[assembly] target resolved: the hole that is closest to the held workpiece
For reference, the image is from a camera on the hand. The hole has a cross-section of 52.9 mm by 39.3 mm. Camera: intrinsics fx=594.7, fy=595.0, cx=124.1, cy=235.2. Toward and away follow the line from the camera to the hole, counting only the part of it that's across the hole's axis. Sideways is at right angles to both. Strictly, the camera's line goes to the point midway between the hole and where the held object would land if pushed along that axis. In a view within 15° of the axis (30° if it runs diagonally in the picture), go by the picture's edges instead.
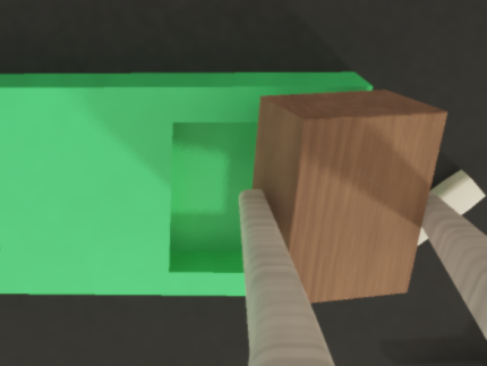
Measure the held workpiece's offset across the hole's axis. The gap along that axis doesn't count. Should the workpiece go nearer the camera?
No
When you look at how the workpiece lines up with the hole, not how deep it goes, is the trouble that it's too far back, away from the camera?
No
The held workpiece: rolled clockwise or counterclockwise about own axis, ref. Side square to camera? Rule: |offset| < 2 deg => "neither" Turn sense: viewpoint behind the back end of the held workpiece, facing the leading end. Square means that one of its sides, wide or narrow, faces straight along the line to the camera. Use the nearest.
Counterclockwise
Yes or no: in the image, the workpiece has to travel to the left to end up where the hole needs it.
Yes
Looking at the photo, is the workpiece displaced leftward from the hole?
No
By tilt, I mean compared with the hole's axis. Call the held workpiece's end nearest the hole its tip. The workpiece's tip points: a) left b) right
a
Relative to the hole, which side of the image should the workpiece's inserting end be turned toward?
Right
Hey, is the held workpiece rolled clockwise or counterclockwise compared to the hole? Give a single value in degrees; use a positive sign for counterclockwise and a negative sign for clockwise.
-1
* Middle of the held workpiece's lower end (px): (311, 178)
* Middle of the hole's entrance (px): (232, 202)
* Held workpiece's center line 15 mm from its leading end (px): (336, 197)
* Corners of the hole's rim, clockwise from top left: (172, 122), (305, 121), (285, 273), (168, 272)
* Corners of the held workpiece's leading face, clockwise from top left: (259, 95), (384, 89), (356, 250), (245, 260)
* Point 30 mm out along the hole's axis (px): (245, 249)
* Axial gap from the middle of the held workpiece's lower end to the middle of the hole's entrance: 7.9 mm
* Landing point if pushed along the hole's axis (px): (305, 168)
